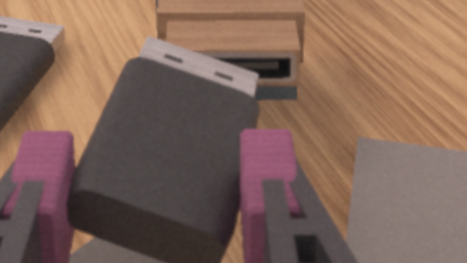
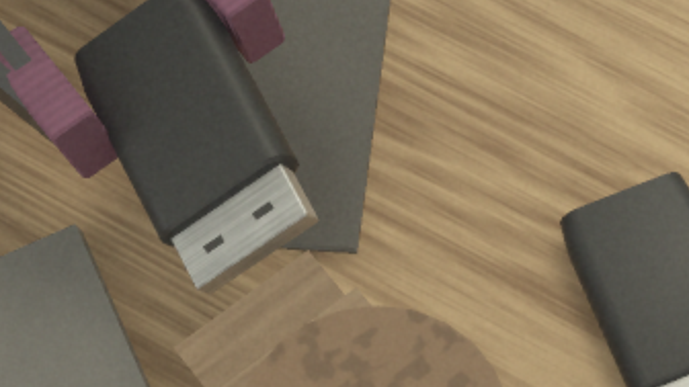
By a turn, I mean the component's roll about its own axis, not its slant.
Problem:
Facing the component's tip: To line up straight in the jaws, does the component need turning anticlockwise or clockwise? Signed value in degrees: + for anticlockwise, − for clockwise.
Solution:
-16.5

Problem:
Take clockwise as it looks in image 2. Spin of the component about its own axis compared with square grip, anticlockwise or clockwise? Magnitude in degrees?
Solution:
16.5° anticlockwise

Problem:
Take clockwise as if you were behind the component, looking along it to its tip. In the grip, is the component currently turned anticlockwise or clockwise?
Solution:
Clockwise
